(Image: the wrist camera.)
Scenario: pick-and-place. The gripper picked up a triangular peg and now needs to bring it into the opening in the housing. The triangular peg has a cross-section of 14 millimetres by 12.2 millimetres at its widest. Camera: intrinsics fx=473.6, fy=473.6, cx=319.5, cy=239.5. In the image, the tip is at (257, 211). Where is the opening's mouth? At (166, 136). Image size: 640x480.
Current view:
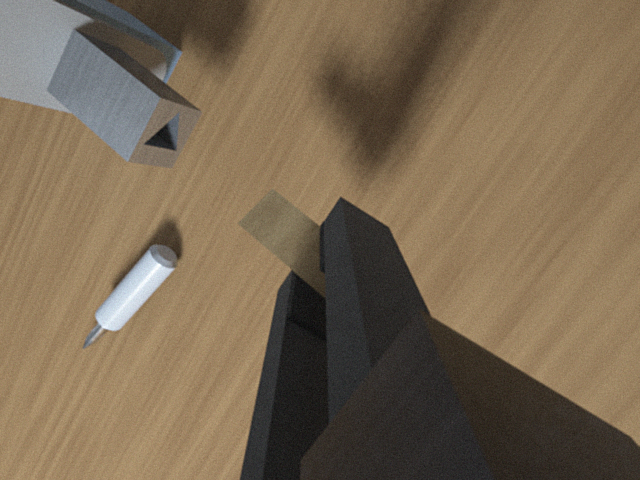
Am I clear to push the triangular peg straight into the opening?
Yes. It's lined up and straight, so push it straight in.
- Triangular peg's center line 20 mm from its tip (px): (309, 254)
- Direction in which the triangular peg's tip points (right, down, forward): [-0.74, -0.60, 0.29]
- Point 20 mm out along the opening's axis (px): (210, 171)
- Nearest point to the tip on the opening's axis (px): (257, 211)
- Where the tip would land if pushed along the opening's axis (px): (166, 136)
